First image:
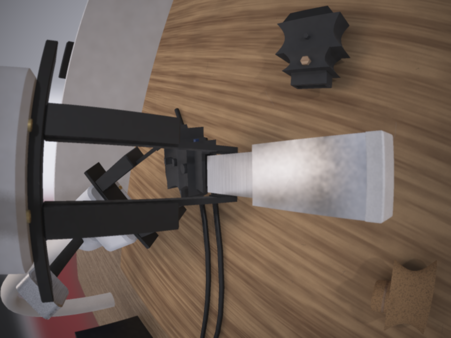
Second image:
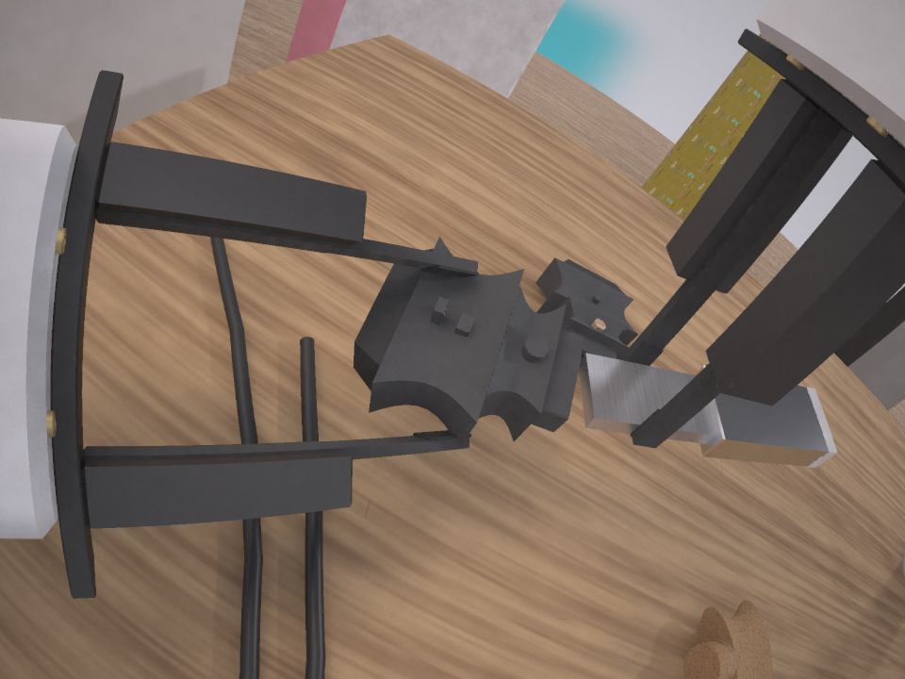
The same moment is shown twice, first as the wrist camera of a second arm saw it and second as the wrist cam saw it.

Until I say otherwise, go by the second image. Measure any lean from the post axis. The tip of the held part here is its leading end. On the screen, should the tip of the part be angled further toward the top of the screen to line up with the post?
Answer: Yes

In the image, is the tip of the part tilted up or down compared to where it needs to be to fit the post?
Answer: down

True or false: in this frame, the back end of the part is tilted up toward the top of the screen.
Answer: True

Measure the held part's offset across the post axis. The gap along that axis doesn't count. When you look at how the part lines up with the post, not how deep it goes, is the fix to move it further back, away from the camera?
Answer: No

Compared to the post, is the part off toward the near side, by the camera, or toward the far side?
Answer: Toward the far side, 3 mm.

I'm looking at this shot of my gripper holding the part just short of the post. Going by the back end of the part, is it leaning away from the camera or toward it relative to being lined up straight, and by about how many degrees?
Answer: Away from the camera, 8°

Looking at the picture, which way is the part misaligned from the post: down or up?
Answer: Up

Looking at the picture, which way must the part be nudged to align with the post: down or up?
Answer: Down

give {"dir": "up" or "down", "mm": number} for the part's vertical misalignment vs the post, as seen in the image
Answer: {"dir": "up", "mm": 1}
